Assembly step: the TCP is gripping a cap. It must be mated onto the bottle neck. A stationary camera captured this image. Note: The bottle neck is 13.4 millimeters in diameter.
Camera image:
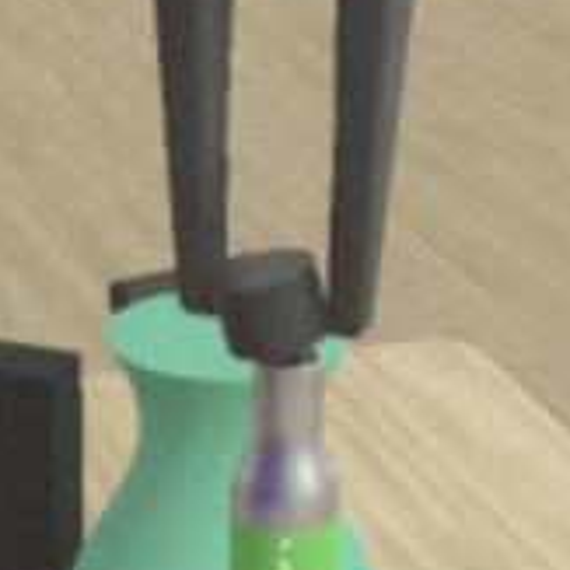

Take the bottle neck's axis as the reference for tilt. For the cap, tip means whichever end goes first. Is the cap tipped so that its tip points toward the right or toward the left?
Its tip points toward the right.
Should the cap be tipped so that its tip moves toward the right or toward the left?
Its tip should move toward the left.
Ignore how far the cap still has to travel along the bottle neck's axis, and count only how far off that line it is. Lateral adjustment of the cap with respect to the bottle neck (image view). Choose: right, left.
Right
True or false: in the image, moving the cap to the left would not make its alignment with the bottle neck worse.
False
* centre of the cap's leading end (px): (280, 339)
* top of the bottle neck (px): (289, 355)
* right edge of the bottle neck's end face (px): (325, 356)
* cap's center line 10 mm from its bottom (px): (267, 289)
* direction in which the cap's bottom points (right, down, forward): [0.23, 0.88, 0.42]
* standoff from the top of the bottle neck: 2.8 mm
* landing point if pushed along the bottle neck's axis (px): (280, 353)
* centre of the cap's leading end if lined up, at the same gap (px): (290, 341)
